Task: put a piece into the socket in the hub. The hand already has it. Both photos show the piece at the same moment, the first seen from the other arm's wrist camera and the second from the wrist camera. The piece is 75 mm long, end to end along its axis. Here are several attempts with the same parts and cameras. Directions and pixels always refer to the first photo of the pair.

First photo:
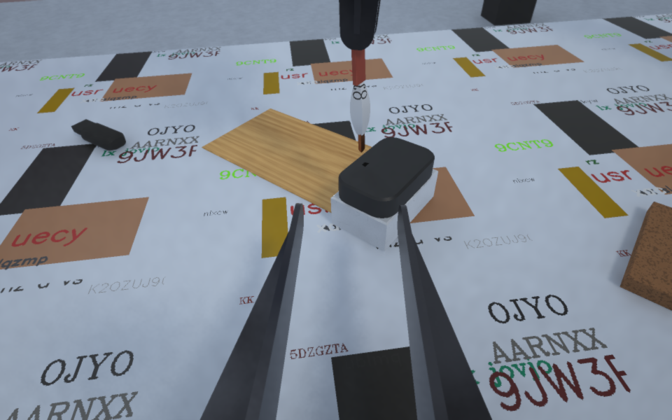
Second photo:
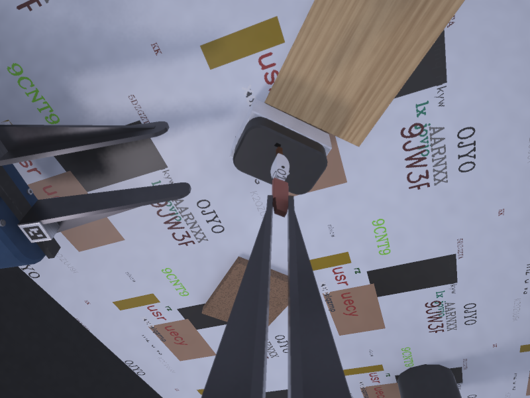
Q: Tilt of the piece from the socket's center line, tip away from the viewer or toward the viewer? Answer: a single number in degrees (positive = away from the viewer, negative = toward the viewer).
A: -1
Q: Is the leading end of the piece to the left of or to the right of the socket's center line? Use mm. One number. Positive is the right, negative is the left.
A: -2.6
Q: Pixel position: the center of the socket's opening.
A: (365, 164)
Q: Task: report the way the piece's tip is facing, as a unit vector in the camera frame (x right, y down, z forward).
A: [0.08, 0.75, 0.65]
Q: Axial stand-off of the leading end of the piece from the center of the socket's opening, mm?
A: 8.5 mm

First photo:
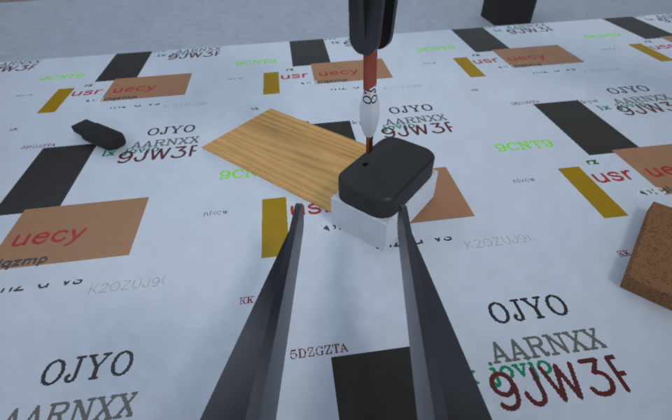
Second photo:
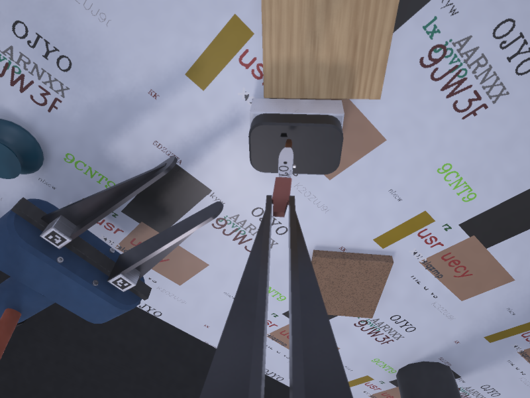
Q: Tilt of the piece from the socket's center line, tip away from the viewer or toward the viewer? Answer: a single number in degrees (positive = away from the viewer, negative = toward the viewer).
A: 2
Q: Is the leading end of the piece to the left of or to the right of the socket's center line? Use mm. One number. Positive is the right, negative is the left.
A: 2.1
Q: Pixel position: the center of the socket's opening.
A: (365, 164)
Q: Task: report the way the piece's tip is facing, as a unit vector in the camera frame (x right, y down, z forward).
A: [0.05, 0.72, 0.69]
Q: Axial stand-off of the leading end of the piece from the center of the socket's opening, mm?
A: 6.4 mm

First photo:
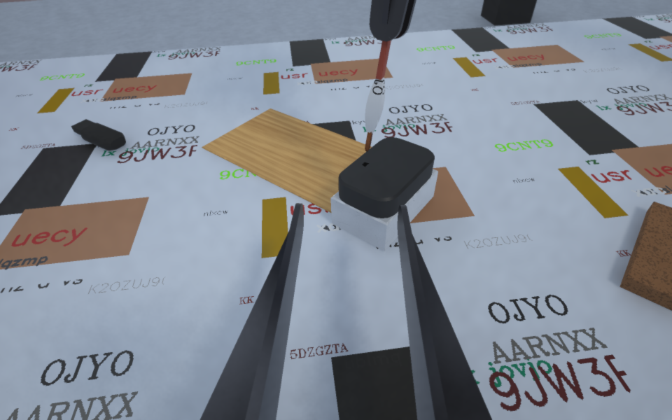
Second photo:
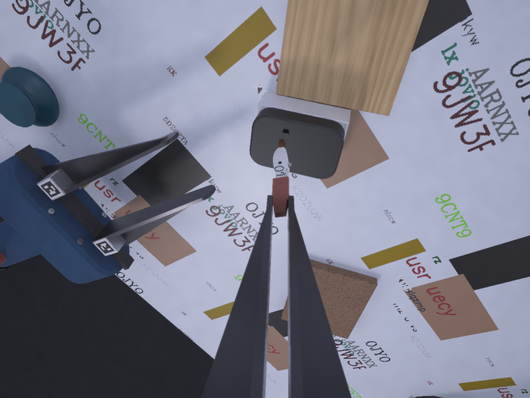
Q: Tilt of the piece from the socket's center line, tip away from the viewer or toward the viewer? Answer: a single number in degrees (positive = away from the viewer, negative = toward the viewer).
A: -8
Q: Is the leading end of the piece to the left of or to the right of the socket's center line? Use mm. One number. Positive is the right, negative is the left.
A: 0.7
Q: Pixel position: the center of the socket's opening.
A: (365, 164)
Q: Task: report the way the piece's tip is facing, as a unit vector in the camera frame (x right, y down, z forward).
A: [-0.11, 0.82, 0.56]
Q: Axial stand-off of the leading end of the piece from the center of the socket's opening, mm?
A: 11.0 mm

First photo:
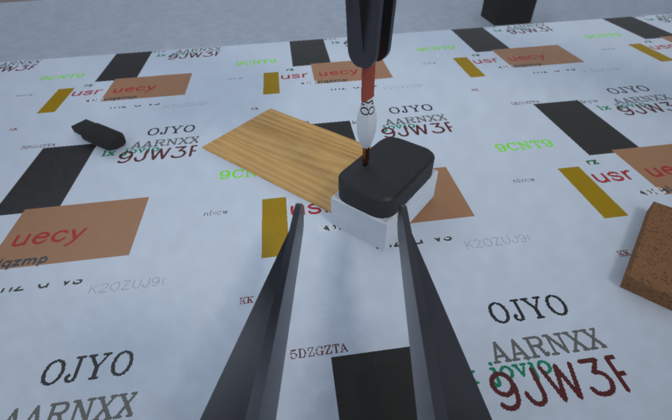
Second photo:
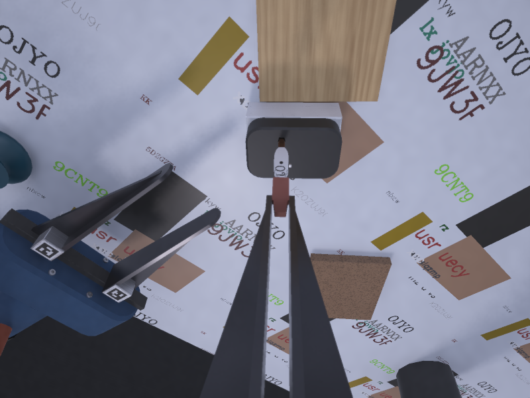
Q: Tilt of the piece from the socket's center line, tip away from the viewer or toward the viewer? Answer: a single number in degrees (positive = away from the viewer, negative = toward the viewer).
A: 0
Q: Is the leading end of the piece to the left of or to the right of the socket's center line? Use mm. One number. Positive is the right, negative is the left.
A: 0.0
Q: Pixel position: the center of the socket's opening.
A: (365, 164)
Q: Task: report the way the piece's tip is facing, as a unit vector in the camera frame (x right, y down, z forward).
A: [0.03, 0.74, 0.67]
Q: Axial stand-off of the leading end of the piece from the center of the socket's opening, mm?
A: 0.2 mm

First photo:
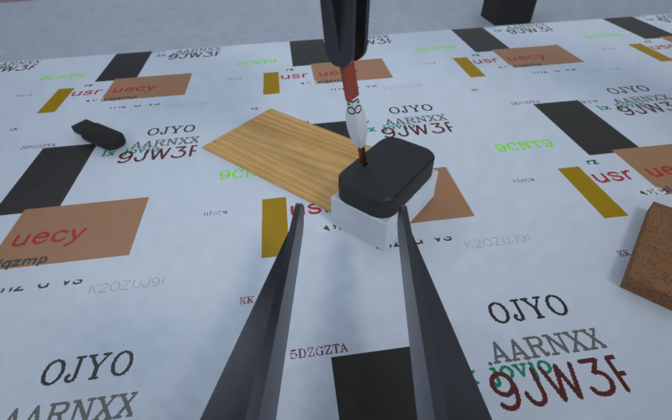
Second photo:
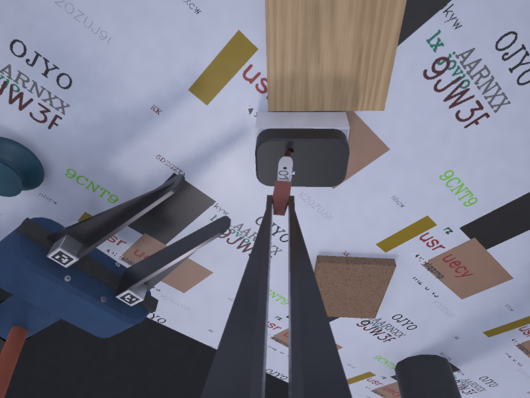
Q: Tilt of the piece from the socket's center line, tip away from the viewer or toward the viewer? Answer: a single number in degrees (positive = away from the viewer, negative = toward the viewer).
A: -2
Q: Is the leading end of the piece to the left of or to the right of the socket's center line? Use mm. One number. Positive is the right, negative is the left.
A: -1.1
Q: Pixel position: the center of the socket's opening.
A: (365, 164)
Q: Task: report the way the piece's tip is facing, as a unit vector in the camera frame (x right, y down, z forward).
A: [0.19, 0.75, 0.63]
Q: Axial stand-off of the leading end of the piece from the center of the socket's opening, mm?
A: 1.1 mm

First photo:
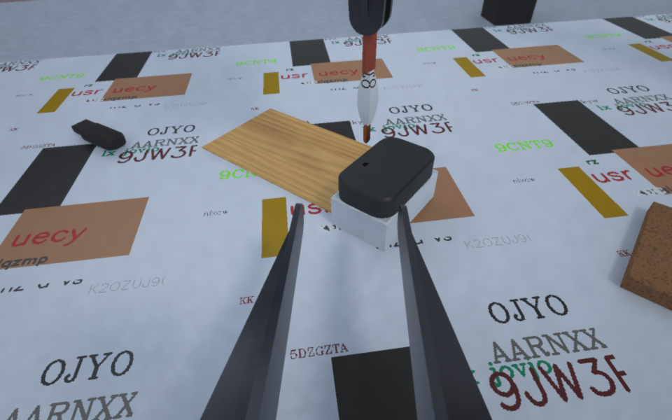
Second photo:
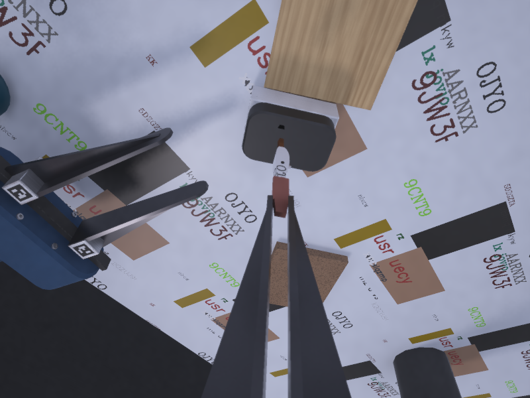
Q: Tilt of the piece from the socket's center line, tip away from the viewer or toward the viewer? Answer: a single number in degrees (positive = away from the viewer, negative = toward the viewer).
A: -1
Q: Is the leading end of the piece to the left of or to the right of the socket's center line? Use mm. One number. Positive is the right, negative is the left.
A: 0.1
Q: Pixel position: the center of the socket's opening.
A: (365, 164)
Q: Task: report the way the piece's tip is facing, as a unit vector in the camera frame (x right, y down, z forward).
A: [0.03, 0.75, 0.66]
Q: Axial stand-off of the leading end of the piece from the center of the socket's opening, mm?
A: 16.2 mm
